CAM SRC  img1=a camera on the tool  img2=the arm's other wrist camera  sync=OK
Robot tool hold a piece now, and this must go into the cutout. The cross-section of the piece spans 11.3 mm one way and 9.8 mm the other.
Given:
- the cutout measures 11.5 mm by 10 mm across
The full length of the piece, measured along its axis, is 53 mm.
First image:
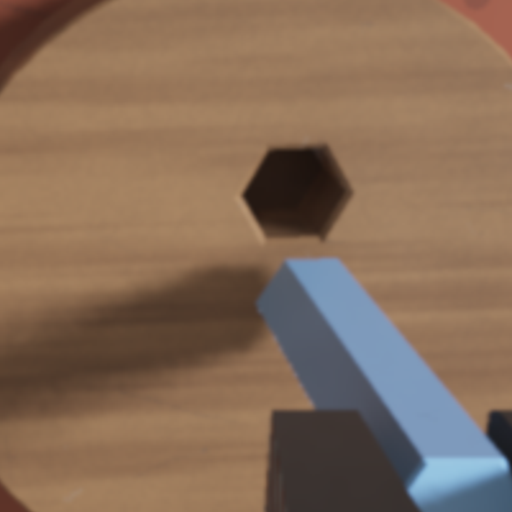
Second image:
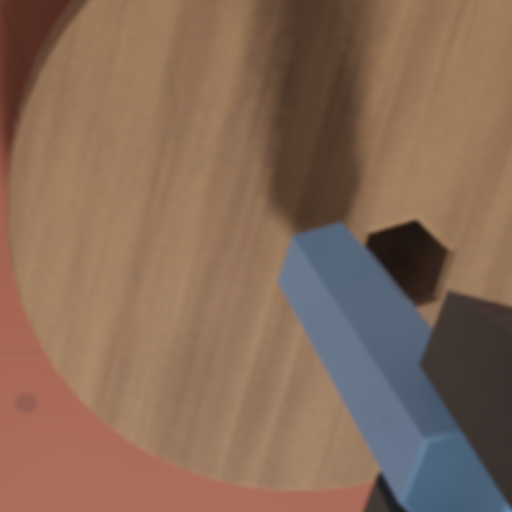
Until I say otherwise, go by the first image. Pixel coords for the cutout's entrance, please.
[294, 195]

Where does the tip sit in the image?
[307, 302]

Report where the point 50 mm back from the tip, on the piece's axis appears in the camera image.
[445, 504]

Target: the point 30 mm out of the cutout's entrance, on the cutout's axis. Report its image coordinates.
[359, 279]

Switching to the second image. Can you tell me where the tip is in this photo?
[324, 267]

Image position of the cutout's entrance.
[402, 266]

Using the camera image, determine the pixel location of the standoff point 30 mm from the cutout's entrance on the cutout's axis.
[478, 360]

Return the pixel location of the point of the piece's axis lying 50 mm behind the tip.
[460, 468]

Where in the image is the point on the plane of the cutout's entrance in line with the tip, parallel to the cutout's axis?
[316, 253]

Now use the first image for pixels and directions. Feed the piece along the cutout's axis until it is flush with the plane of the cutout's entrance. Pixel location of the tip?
[298, 286]

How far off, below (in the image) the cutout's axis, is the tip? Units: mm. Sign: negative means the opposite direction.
+10

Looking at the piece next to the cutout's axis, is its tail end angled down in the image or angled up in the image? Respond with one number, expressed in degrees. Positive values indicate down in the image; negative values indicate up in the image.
-1

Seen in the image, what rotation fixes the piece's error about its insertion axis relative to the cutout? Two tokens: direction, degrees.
anticlockwise 2

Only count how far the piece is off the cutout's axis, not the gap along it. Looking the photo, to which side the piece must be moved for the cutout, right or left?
Left

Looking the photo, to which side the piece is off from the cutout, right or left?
Right

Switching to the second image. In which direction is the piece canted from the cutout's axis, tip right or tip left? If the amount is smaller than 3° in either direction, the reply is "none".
none
